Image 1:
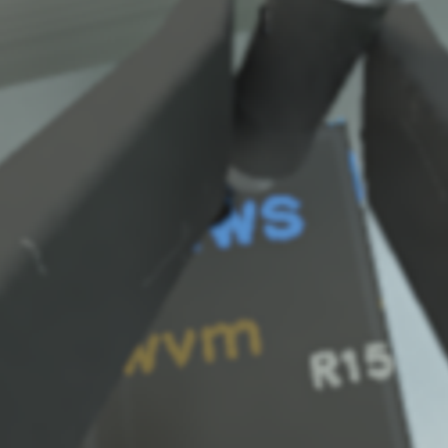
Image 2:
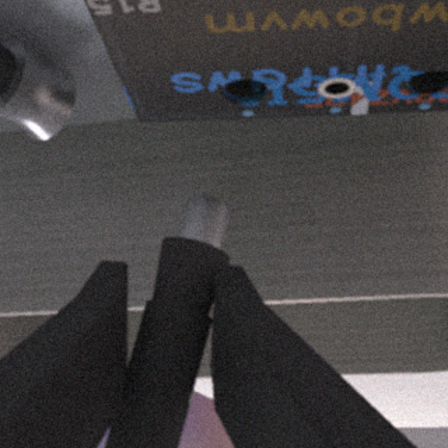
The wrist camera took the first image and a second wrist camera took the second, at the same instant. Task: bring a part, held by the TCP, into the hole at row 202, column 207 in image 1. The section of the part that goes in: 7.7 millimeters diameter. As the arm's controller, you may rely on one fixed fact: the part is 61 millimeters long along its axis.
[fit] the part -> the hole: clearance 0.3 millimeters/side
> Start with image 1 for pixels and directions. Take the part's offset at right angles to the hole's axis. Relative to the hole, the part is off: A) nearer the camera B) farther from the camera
A

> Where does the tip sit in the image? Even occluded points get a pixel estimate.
(246, 169)

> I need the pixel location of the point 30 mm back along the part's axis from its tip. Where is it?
(310, 34)

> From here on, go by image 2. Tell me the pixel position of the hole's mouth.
(245, 92)

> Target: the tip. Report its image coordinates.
(209, 202)

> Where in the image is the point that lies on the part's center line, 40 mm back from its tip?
(144, 435)

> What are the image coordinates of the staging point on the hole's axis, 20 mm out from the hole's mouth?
(244, 194)

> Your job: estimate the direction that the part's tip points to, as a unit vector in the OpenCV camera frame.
[0.25, -0.95, 0.19]

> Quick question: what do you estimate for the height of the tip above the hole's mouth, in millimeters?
24 mm

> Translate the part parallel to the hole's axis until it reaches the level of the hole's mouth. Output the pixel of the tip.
(211, 69)

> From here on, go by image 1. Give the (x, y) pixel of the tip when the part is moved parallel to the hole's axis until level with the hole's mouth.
(251, 247)

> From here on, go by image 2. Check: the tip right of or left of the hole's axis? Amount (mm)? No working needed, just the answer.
left, 6 mm

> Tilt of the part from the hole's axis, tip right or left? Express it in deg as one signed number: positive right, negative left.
14
